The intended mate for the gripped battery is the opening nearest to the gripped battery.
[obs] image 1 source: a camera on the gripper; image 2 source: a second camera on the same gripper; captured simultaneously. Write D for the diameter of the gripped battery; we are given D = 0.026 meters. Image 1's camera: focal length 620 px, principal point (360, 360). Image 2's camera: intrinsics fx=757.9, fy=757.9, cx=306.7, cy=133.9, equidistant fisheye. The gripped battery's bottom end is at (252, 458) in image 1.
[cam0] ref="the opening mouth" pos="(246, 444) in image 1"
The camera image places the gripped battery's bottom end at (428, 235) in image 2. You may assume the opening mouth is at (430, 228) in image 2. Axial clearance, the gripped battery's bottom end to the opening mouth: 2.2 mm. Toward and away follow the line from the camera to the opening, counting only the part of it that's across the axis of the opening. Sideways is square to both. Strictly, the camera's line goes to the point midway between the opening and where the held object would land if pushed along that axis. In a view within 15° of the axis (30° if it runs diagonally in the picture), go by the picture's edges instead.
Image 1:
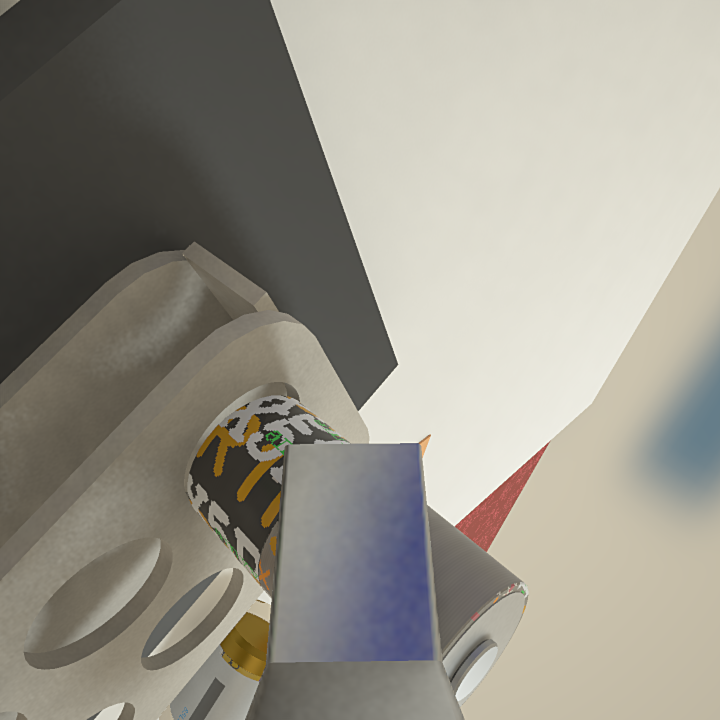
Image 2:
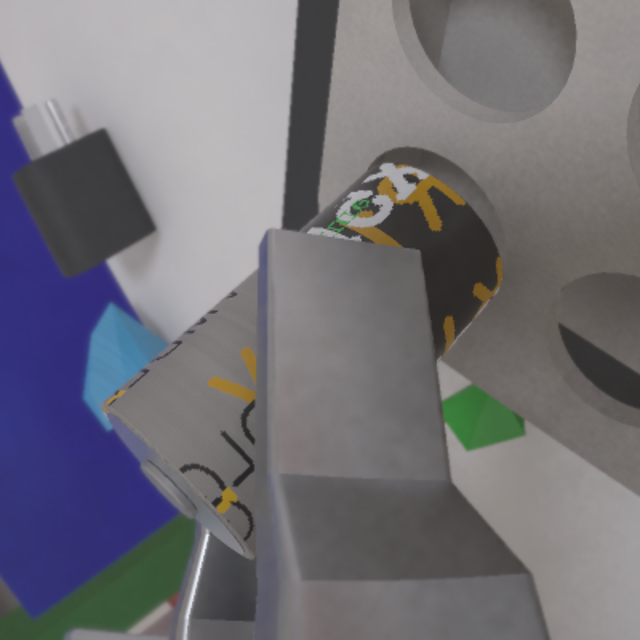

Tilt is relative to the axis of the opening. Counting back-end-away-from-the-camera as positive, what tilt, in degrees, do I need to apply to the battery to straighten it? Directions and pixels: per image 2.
-8 degrees
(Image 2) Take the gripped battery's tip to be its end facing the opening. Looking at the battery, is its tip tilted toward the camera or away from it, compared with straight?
toward
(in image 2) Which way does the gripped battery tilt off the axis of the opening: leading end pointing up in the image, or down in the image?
up
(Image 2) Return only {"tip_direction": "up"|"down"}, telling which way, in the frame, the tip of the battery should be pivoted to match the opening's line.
{"tip_direction": "down"}
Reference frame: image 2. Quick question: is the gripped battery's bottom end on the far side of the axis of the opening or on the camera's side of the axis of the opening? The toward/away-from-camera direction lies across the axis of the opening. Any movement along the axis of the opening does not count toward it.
camera's side
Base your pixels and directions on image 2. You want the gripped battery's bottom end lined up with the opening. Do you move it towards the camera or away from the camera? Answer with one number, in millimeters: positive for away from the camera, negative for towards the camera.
1
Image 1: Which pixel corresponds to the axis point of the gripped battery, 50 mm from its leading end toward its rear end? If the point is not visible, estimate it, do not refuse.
(469, 666)
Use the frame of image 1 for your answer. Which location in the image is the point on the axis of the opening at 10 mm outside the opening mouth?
(284, 478)
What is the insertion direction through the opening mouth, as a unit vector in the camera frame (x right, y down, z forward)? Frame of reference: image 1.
[-0.74, -0.52, 0.44]
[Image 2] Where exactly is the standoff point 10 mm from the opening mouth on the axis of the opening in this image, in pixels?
(388, 262)
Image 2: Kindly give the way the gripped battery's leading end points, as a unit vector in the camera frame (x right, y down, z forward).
[0.67, -0.54, 0.51]
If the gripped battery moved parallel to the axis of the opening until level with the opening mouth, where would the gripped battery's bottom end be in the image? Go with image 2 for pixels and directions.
(437, 228)
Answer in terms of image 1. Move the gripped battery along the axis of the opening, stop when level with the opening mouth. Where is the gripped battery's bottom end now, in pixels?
(244, 450)
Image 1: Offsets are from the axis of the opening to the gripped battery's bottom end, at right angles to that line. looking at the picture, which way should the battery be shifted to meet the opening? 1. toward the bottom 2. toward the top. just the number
2
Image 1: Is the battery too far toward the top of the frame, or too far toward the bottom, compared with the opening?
Too far toward the bottom
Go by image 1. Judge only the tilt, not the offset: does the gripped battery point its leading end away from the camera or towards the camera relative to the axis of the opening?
away
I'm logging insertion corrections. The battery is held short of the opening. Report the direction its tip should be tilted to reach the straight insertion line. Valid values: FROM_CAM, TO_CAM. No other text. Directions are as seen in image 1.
TO_CAM
